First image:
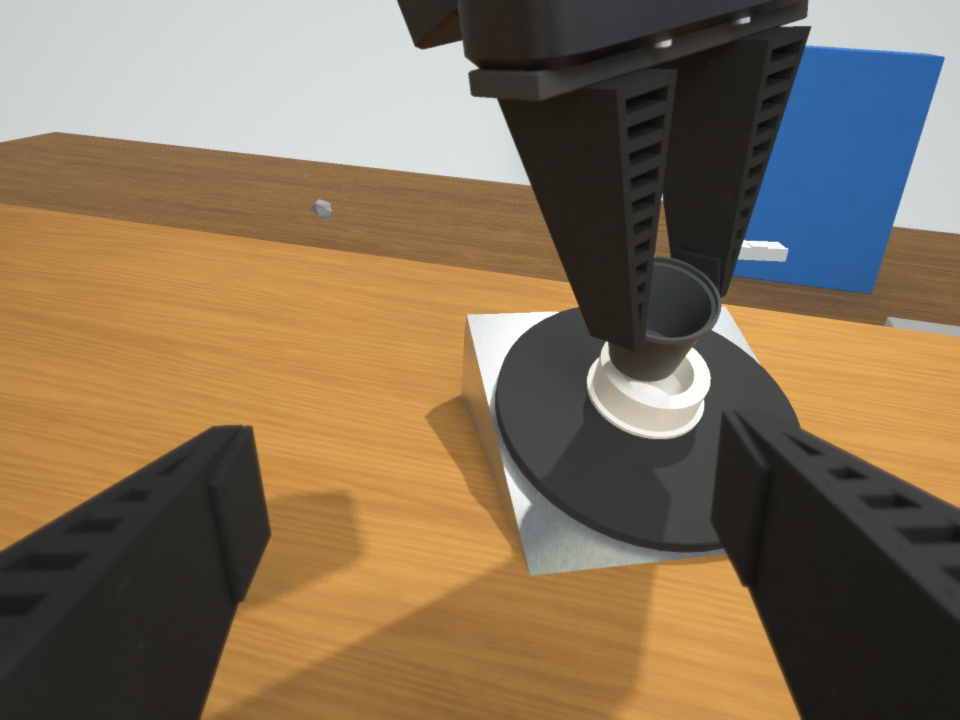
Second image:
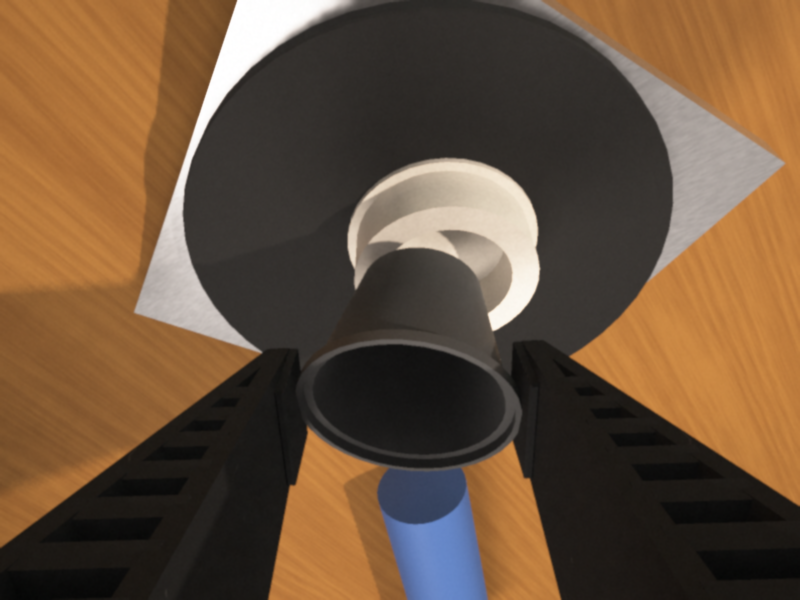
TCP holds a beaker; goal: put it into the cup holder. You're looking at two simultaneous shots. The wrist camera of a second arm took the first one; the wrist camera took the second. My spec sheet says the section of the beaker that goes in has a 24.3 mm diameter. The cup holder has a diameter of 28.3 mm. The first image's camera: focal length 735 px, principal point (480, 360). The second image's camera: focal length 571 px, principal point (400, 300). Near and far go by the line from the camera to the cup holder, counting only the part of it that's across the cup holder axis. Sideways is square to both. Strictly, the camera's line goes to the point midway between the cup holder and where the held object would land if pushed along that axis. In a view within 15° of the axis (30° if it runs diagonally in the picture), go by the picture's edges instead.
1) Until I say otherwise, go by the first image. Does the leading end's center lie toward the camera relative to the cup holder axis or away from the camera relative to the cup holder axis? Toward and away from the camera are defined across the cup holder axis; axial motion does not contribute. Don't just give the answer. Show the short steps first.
The first image: leading end at (643, 354), cup holder at (655, 366)
The second image: leading end at (421, 293), cup holder at (446, 282)
Let g be the gap along the axis, d the offset away from the first image's camera, and s the offset to the right in the first image
s ≈ -5.4 mm
In the first image it looks 2.4 mm out along the axis: 0.74 g + 0.67 d + 0.01 s = 2.4
In the second image it looks -5.3 mm across the axis (right is positive): 0.95 d + 0.32 s = -5.3
Solving: g = 6.7 mm, d = -3.8 mm
So: toward
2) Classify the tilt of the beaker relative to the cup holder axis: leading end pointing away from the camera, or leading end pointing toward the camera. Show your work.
If it were straight, the beaker would be seen about 49° from end-on
It's seen about 42° from end-on
Its back end leans 49 - 42 = 7° toward the camera, so its leading end points away from the camera
So: away
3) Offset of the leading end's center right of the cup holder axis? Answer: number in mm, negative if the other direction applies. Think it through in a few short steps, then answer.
Leading end at (643, 354), cup holder at (655, 366)
Gap along the axis ≈ 6.7 mm
Pushed straight in, it lands at (638, 367)
Its miss has a component of 15.6 px left
Scale that way ≈ 2.88 px/mm
Offset = 15.6 / 2.88 = 5.4 mm
So: -5.4
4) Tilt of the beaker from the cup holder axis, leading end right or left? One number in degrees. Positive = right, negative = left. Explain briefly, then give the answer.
Leading end at (643, 354)
20 mm back along its center line: (655, 314)
If it were straight, that would be at (660, 311)
The difference has a component of 3.2 px left
At about 3.12 px/mm, that's 3.2 / 3.12 = 1.0 mm
Its back end leans asin(1.0 / 20) = 3° that way, so its leading end points right
So: 3
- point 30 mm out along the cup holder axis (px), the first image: (682, 303)
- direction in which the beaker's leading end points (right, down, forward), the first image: [-0.02, 0.64, 0.77]
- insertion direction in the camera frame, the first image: [-0.12, 0.69, 0.71]
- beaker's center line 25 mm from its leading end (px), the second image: (408, 395)
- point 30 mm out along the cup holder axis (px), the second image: (459, 397)
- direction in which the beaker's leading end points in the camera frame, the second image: [0.11, -0.70, 0.70]
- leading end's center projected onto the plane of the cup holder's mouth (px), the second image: (419, 271)
